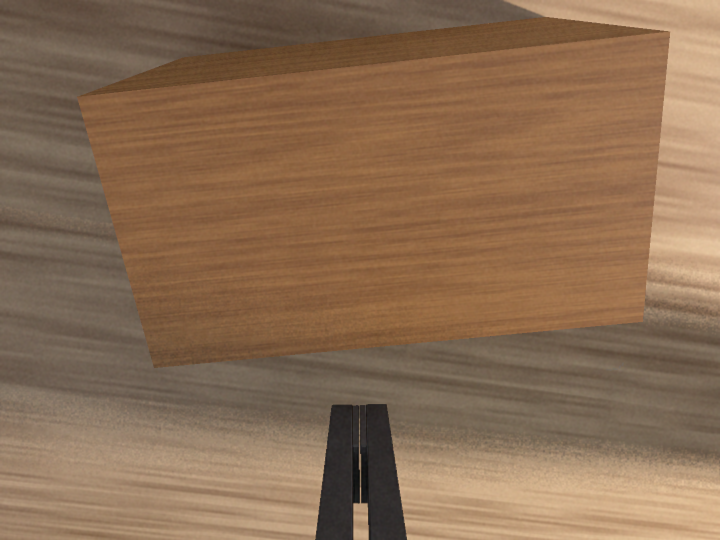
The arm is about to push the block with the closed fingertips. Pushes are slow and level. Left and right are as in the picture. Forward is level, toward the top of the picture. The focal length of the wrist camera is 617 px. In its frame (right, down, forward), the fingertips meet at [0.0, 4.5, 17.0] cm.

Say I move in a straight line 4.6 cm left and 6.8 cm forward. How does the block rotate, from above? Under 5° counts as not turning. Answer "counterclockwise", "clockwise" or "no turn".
clockwise

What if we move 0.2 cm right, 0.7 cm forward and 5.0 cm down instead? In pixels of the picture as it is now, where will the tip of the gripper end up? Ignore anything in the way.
[362, 321]

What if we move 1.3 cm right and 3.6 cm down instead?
[399, 361]

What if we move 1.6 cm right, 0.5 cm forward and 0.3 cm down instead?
[418, 411]
